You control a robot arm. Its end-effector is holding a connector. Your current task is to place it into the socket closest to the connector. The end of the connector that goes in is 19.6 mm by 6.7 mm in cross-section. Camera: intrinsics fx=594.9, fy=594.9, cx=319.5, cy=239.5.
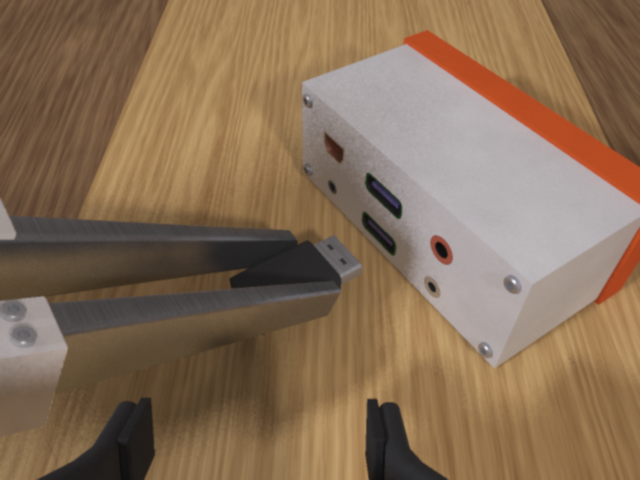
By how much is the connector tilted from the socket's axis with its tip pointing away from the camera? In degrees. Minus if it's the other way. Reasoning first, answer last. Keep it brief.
If it were straight, the connector would be seen about 66° from end-on
It's seen about 66° from end-on
Its tail end leans 66 - 66 = 0°
Answer: 0
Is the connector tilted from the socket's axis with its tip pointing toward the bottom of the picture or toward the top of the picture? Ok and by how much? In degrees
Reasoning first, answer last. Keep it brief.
Tip at (347, 254)
20 mm back along its center line: (304, 276)
If it were straight, that would be at (304, 276)
The difference has a component of 0.1 px toward the top of the picture
At about 2.64 px/mm, that's 0.1 / 2.64 = 0.0 mm
Its tail end leans asin(0.0 / 20) = 0° that way
Answer: 0 deg
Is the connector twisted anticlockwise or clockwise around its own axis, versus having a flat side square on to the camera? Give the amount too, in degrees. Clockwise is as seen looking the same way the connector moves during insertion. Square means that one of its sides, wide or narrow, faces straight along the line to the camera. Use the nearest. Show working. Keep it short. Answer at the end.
Across its tip, its midline runs from (332, 238) to (362, 270)
Square to the camera, that would run from (335, 232) to (358, 276)
So it's rolled about 34° anticlockwise
Answer: 34 deg anticlockwise
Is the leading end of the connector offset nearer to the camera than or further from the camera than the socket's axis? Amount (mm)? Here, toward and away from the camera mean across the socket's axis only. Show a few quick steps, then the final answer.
Tip at (347, 254), socket at (378, 233)
Gap along the axis ≈ 18.1 mm
Pushed straight in, it lands at (383, 235)
Its miss has a component of 3.4 px nearer to the camera
Scale that way ≈ 1.16 px/mm
Offset = 3.4 / 1.16 = 2.9 mm
Answer: 2.9 mm nearer
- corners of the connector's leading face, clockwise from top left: (333, 233), (362, 265), (361, 276), (332, 244)
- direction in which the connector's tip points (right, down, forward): [0.83, -0.41, 0.38]
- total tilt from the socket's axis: 0 deg
